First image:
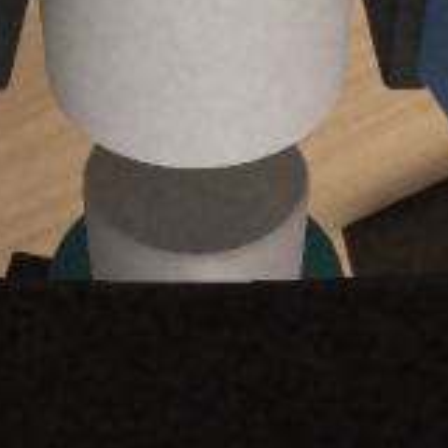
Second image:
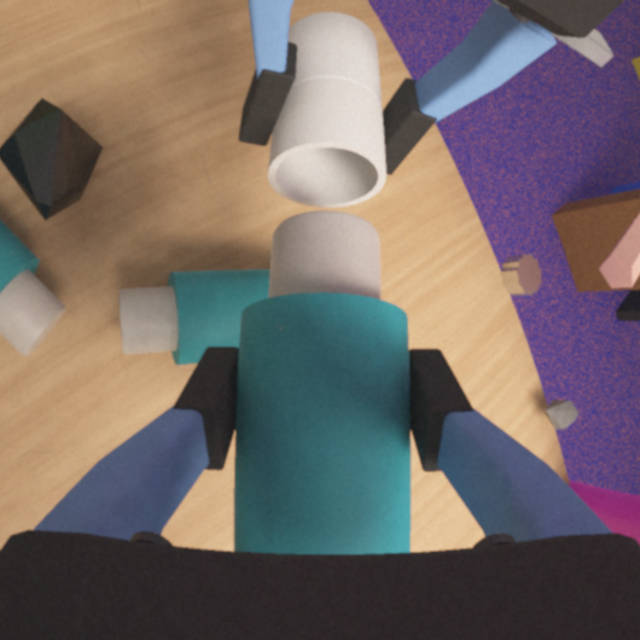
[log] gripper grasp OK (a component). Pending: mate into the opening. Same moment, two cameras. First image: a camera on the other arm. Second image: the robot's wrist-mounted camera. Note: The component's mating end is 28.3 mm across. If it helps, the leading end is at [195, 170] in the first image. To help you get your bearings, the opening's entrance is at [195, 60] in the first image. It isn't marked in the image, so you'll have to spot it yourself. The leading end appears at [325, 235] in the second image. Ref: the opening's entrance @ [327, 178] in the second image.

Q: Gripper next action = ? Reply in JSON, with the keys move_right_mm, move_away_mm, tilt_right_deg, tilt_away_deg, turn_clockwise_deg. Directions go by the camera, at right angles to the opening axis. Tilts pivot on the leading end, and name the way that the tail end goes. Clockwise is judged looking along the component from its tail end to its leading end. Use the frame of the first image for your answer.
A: {"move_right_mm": 0.1, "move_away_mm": 0.0, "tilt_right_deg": 0, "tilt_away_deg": 0, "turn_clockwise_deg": 0}

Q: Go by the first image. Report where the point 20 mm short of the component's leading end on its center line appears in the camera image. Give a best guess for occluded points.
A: [196, 266]

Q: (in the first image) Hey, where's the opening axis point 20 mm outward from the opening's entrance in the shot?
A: [196, 178]

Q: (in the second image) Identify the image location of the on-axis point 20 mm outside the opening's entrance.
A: [326, 240]

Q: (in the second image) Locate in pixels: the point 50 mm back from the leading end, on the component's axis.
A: [323, 427]

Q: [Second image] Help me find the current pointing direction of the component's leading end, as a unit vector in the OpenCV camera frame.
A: [0.01, -0.96, 0.27]

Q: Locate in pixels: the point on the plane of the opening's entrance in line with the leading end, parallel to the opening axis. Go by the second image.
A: [326, 178]

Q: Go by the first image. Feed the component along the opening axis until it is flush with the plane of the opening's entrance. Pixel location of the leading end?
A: [195, 60]

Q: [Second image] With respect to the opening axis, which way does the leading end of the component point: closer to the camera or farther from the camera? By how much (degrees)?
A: farther, 0.1°
